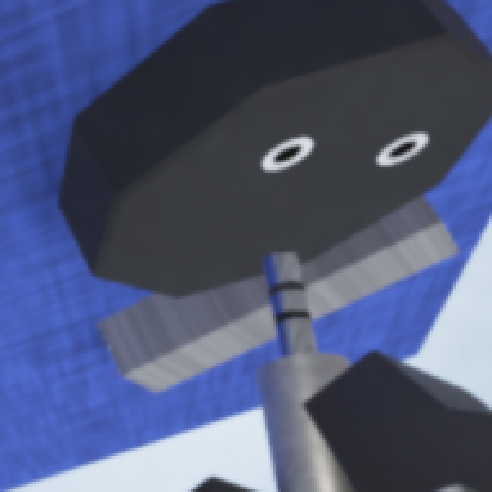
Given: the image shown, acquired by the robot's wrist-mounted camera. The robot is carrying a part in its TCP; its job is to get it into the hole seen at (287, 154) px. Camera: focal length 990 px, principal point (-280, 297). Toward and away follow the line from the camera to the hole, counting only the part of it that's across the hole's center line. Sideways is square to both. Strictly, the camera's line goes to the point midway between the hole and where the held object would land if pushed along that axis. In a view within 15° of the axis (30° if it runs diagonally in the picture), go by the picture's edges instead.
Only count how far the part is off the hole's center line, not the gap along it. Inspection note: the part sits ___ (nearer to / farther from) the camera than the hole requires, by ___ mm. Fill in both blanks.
Nearer to, 24.5 mm
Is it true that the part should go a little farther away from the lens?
Yes
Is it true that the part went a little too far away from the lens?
No
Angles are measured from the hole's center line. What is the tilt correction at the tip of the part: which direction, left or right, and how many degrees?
Left, 15°
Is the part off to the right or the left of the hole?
It's off to the left.
